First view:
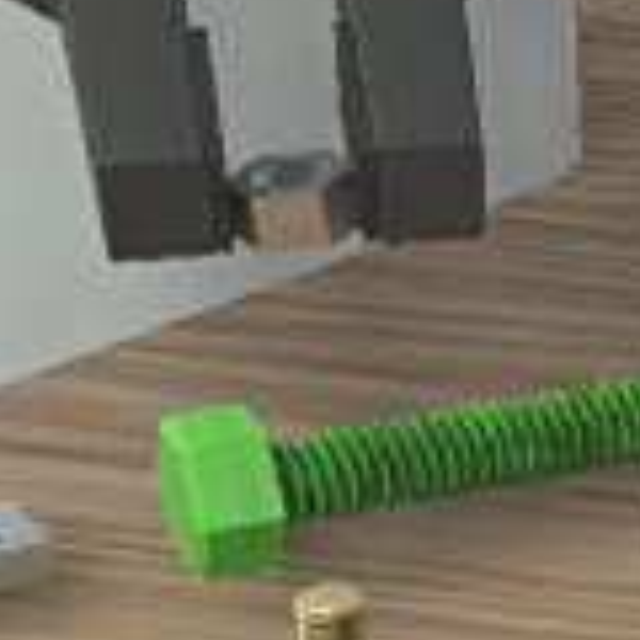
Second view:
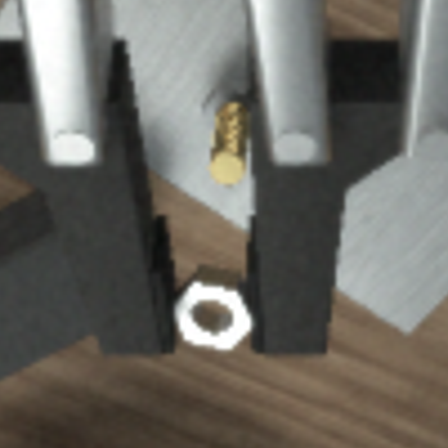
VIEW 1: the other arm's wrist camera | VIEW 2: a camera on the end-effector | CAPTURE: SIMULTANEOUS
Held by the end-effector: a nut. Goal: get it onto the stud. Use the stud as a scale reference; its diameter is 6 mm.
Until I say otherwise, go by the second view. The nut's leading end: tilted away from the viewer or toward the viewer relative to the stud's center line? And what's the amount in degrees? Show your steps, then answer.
If it were straight, the nut would be seen about 35° from end-on
It's seen about 37° from end-on
Its rear end leans 37 - 35 = 2° away from the viewer, so its leading end points toward the viewer
So: 2 deg toward
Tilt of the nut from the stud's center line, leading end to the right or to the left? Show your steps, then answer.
Leading end at (218, 295)
10 mm back along its center line: (205, 338)
If it were straight, that would be at (214, 337)
The difference has a component of 8.5 px to the left
At about 7.59 px/mm, that's 8.5 / 7.59 = 1.1 mm
Its rear end leans asin(1.1 / 10) = 6° that way, so its leading end points to the right
So: right
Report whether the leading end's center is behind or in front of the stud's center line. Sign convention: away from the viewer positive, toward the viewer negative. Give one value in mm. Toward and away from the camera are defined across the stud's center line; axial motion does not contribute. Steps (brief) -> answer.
The second view: leading end at (218, 295), stud at (227, 169)
The first view: leading end at (301, 231), stud at (328, 597)
Let g be the gap along the axis, d the offset away from the second view's camera, and s the offset to the right in the second view
s ≈ 0.6 mm
In the second view it looks 17.1 mm out along the axis: 0.48 g + 0.87 d = 17.1
In the first view it looks 30.2 mm out along the axis: 0.9 g - 0.43 d - 0.04 s = 30.2
Solving: g = 34.0 mm, d = 0.9 mm
So: 0.9
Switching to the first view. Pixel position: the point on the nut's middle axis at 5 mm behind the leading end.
(288, 174)
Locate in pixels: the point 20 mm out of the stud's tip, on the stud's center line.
(308, 385)
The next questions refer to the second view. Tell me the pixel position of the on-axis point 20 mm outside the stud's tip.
(220, 236)
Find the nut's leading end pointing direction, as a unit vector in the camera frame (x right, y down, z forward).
[0.12, -0.64, 0.76]
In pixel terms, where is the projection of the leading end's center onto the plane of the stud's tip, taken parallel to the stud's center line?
(231, 174)
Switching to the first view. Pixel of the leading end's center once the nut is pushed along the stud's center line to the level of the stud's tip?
(335, 600)
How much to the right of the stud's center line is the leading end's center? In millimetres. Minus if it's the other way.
0.6
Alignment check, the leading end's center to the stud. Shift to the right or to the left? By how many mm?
0.6 mm left
